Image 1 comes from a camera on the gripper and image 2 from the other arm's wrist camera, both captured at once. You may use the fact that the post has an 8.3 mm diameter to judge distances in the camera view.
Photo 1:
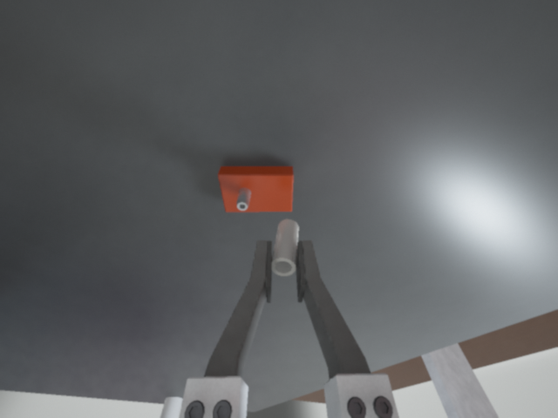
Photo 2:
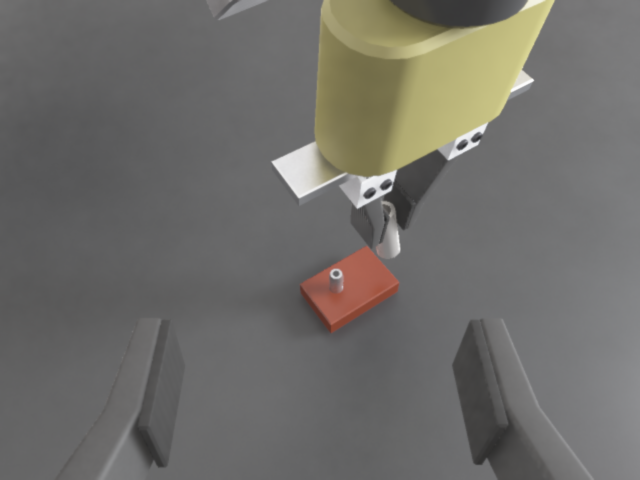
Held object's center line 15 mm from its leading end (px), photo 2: x=385, y=233
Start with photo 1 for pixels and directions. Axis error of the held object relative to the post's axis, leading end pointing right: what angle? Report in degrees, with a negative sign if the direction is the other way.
7
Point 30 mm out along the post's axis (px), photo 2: x=336, y=242
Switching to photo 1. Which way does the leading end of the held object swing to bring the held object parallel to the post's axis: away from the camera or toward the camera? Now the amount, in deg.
Toward, 7°
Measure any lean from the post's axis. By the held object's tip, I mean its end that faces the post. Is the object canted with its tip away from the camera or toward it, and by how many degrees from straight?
Tip away from the camera, 7°
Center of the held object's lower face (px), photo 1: x=288, y=227
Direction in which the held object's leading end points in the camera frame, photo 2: [0.19, 0.61, 0.77]
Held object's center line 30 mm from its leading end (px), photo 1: x=283, y=262
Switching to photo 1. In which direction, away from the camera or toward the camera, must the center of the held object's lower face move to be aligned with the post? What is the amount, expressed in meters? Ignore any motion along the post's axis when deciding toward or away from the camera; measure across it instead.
Toward, 0.006 m
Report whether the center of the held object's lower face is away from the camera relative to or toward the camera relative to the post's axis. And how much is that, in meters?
Away, 0.006 m
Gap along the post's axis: 0.010 m
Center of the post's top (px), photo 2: x=336, y=273
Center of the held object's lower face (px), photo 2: x=388, y=249
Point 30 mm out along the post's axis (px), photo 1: x=235, y=242
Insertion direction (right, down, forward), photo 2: [0.01, 0.58, 0.81]
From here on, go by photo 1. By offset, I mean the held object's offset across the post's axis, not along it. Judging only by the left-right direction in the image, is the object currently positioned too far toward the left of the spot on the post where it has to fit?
No
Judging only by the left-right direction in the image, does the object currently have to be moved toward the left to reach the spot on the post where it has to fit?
Yes
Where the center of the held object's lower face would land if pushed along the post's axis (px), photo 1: x=287, y=216
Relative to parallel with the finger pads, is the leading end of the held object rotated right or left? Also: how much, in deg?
Right, 7°
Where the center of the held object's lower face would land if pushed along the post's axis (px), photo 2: x=386, y=259
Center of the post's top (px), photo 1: x=242, y=206
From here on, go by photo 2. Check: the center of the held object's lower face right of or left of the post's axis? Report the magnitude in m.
Right, 0.027 m
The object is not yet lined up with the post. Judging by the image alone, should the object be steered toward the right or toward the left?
Toward the left
